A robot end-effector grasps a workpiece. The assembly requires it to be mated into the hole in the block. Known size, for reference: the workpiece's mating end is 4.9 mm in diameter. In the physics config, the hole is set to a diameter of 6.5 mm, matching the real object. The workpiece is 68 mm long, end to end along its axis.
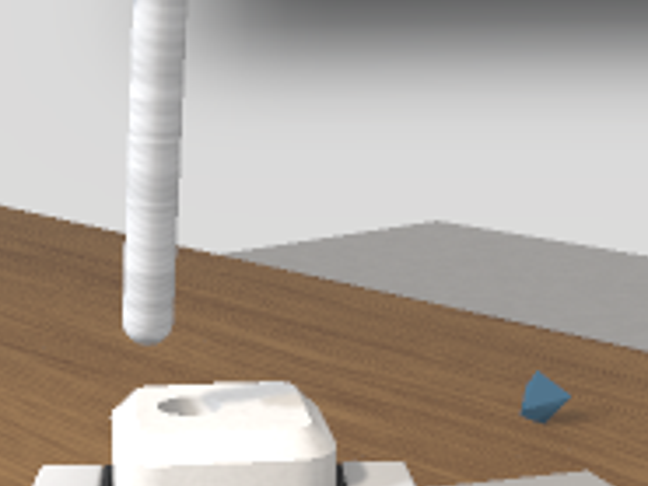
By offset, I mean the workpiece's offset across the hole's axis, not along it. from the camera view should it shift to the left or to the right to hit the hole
to the right

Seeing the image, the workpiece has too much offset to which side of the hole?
The left

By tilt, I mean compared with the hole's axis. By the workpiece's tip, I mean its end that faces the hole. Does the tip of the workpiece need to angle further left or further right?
Further right

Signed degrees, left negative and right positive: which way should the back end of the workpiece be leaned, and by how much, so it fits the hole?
-4°
